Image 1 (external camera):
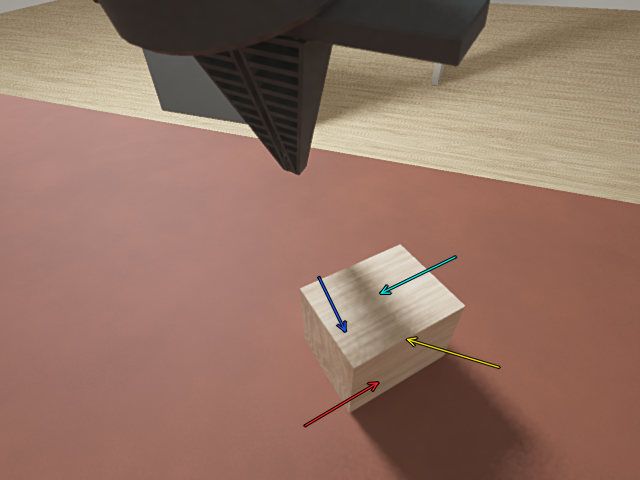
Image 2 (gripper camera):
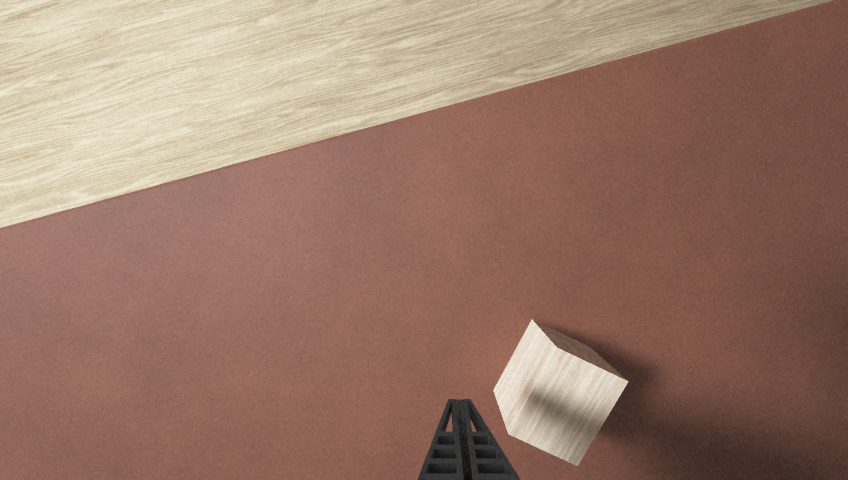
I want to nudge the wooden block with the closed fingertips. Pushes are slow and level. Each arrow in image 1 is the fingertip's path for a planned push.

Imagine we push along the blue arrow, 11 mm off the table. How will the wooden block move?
It slides, and turns counterclockwise by about 45° (seen from above).
